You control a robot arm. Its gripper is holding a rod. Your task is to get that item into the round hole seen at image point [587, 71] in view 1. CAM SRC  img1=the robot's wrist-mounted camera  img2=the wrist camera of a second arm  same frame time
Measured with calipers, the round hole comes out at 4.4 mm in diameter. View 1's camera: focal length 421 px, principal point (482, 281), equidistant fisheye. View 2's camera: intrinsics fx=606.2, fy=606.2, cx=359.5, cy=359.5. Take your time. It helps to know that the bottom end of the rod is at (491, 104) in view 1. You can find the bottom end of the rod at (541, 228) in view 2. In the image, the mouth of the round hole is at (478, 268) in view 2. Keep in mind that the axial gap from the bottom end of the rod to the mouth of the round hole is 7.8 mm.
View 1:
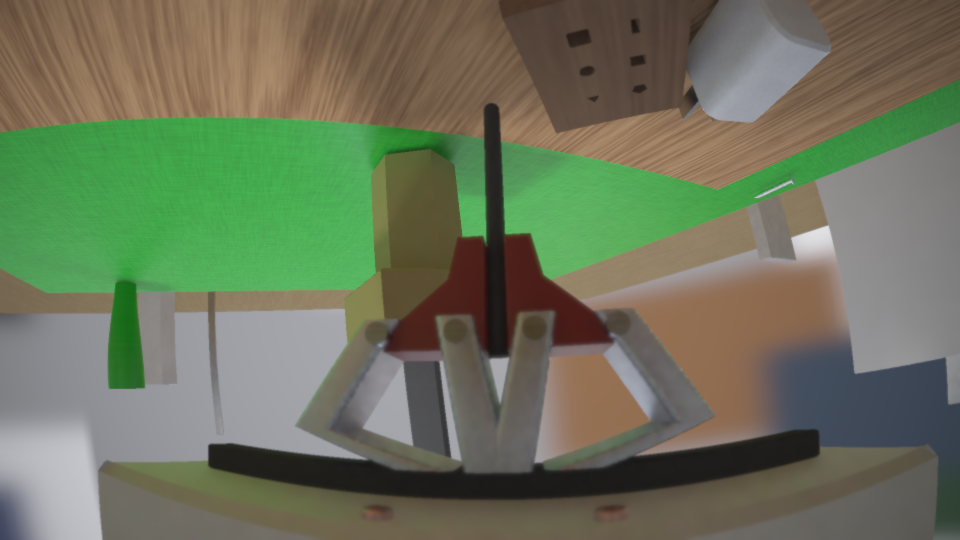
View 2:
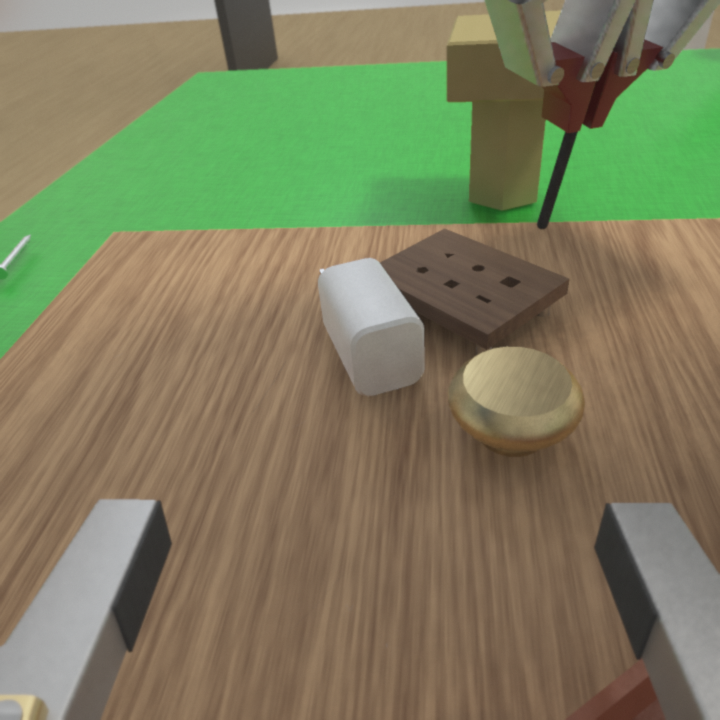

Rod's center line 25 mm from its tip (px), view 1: (494, 186)
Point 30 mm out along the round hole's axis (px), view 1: (614, 169)
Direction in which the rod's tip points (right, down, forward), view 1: [-0.02, -0.95, 0.32]
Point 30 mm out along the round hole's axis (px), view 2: (482, 189)
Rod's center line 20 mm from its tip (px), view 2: (556, 178)
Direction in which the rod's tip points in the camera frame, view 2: [-0.06, 0.72, 0.70]
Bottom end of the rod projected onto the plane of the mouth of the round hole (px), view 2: (538, 247)
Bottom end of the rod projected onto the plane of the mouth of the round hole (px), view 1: (487, 81)

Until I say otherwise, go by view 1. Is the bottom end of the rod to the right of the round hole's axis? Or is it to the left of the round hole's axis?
Left

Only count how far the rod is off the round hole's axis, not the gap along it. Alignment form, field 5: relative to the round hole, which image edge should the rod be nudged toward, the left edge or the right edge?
Right edge

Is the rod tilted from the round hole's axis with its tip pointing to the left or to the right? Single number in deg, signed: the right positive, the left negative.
4

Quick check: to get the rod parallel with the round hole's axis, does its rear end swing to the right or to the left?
Right

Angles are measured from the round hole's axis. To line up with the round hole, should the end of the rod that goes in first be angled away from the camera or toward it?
toward

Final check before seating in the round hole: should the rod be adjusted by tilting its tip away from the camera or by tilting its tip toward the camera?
It should be adjusted by tilting its tip 9° toward the camera.

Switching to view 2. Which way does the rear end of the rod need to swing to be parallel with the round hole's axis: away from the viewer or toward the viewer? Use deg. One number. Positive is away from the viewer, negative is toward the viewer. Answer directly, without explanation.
3

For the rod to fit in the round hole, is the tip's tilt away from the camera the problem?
Yes
